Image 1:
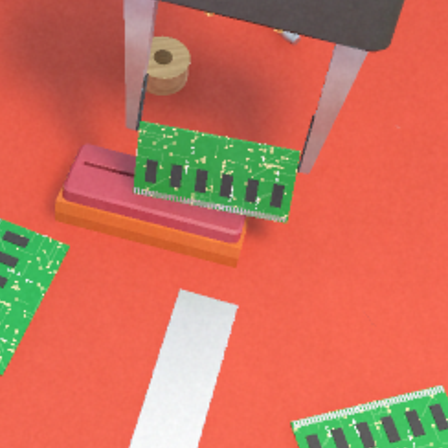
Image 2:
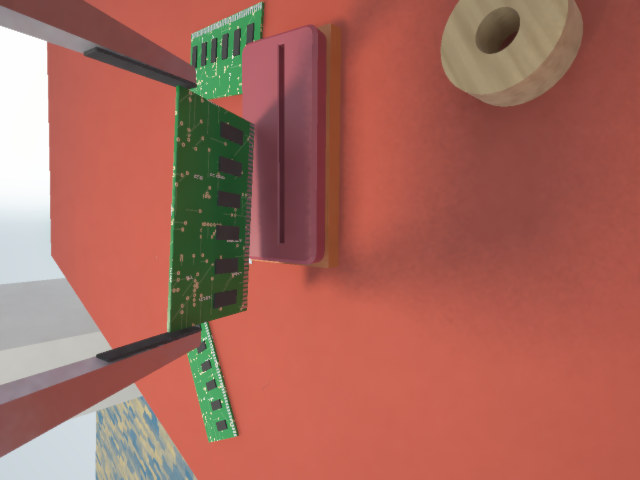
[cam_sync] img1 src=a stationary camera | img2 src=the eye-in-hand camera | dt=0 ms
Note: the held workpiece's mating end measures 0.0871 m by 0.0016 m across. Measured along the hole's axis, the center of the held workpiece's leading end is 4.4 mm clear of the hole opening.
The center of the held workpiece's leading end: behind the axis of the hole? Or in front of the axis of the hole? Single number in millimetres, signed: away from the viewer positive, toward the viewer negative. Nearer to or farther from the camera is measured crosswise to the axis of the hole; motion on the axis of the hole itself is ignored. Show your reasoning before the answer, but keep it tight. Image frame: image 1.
Image 1: leading end at (209, 207), hole at (158, 181)
Image 2: leading end at (249, 217), hole at (281, 145)
Let g be the gap along the axis, d the offset away from image 1's camera, and s the offset to the right in image 1
s ≈ 31.2 mm
In image 1 it looks -9.2 mm out along the axis: 0.74 g + 0.67 d - 0.02 s = -9.2
In image 2 it looks 7.0 mm out along the axis: 0.63 g - 0.73 d - 0.28 s = 7.0
Solving: g = 4.5 mm, d = -17.7 mm
So: -17.7

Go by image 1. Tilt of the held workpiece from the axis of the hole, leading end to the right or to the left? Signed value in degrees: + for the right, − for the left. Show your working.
Leading end at (209, 207)
30 mm back along its center line: (215, 162)
If it were straight, that would be at (218, 167)
The difference has a component of 3.6 px to the left
At about 1.86 px/mm, that's 3.6 / 1.86 = 1.9 mm
Its rear end leans asin(1.9 / 30) = 4° that way, so its leading end points to the right
So: 4

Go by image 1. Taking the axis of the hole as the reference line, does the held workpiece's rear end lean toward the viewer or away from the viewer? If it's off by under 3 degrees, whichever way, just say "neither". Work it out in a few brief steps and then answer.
If it were straight, the held workpiece would be seen about 47° from end-on
It's seen about 55° from end-on
Its rear end leans 55 - 47 = 8° away from the viewer, so its leading end points toward the viewer
So: Away

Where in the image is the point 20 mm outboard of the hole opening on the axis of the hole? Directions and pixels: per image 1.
(162, 155)

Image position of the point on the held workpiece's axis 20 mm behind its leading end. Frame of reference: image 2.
(221, 214)

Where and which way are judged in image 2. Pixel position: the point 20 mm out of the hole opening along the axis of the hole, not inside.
(250, 137)

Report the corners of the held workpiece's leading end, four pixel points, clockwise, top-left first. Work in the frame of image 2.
(251, 129), (254, 129), (247, 305), (244, 305)

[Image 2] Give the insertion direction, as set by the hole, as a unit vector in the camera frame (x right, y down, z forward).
[0.52, -0.06, 0.85]

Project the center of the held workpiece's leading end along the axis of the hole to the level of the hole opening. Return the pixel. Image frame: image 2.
(255, 217)

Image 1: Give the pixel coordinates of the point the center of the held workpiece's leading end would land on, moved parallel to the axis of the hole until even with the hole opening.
(208, 213)

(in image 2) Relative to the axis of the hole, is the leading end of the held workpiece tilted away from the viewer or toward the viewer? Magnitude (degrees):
7 degrees away

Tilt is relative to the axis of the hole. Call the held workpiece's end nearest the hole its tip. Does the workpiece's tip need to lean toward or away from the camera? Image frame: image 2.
It needs to lean toward the camera.
